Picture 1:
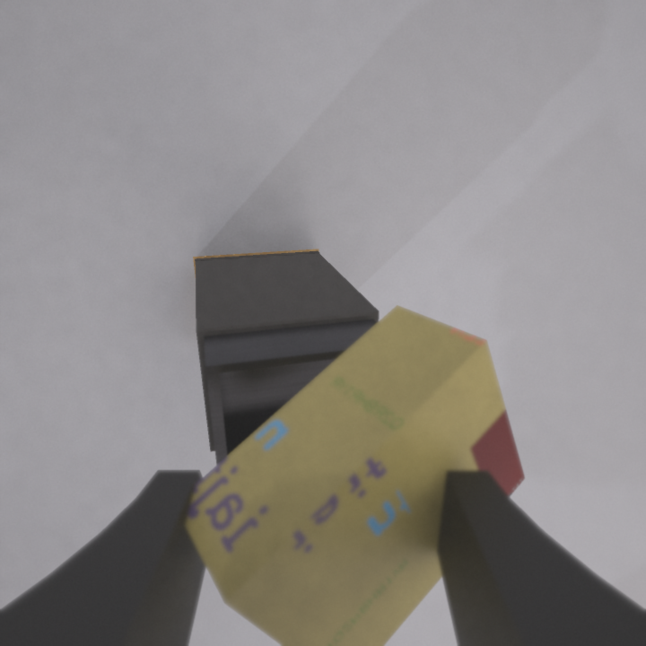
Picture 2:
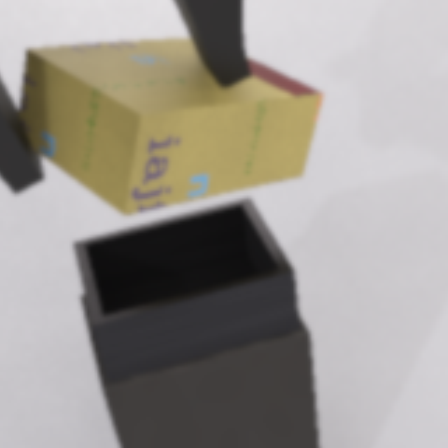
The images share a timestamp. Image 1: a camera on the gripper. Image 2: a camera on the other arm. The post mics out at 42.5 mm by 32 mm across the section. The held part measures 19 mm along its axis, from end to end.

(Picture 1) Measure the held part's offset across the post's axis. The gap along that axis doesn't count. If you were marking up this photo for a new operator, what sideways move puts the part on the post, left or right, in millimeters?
Left, 3 mm

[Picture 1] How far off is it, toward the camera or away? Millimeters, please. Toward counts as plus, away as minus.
+4 mm

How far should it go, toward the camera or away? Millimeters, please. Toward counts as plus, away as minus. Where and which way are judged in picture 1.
-4 mm

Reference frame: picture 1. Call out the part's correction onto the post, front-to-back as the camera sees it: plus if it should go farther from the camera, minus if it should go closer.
+4 mm

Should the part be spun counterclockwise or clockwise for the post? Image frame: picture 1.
Clockwise

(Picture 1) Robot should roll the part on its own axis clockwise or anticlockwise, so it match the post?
clockwise

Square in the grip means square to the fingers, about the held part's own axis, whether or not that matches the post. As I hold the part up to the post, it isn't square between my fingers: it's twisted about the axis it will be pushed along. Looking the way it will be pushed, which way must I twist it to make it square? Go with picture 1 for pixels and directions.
Clockwise

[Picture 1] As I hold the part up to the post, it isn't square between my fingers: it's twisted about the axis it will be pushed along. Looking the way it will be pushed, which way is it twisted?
Counterclockwise

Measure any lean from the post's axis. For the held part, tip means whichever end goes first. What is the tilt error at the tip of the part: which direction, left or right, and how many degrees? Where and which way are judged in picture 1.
Left, 19°

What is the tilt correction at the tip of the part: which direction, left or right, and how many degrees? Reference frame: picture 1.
Right, 19°
